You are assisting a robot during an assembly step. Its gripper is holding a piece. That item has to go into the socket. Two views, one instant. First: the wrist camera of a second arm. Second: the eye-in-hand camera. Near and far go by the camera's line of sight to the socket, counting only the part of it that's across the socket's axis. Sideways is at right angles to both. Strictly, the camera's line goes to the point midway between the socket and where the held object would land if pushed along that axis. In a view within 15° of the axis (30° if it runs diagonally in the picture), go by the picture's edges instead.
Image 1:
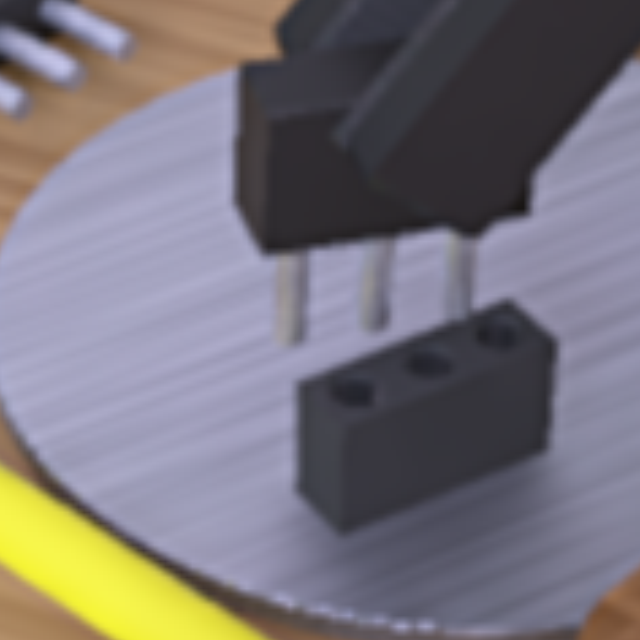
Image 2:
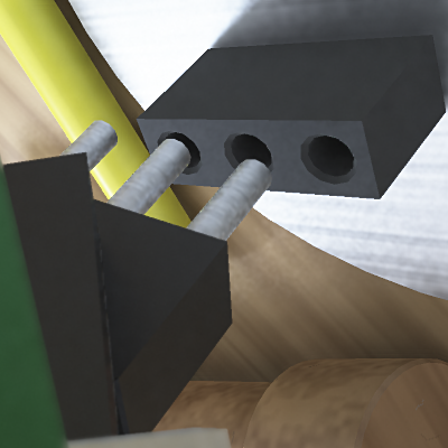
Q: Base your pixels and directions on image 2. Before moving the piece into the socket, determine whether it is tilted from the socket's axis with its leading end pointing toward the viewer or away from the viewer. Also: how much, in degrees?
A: away, 2 degrees
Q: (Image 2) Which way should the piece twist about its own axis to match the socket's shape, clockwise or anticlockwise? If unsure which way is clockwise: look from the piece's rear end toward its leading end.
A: anticlockwise
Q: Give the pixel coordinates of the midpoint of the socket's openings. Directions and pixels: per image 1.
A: (428, 360)
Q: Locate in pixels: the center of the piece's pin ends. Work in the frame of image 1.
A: (371, 322)
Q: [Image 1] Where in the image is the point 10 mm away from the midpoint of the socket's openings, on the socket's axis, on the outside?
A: (432, 274)
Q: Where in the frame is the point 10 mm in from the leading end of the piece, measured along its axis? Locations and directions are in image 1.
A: (378, 234)
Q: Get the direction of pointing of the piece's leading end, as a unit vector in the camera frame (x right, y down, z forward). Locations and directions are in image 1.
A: [0.04, 0.78, 0.63]
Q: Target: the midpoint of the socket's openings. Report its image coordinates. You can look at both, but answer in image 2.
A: (248, 156)
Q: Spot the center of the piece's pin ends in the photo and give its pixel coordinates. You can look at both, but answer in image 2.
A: (175, 153)
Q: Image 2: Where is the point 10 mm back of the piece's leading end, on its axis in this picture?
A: (115, 218)
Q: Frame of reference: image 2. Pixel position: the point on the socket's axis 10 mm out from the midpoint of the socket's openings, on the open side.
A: (189, 221)
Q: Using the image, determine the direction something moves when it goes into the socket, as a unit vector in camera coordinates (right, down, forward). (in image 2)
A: [0.62, -0.65, 0.44]
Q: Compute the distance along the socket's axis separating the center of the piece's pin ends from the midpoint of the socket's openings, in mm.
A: 4 mm
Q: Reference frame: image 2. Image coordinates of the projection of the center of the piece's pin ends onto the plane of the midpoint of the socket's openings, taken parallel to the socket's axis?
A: (200, 127)
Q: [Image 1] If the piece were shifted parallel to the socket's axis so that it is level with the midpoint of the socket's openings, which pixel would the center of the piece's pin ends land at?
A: (370, 358)
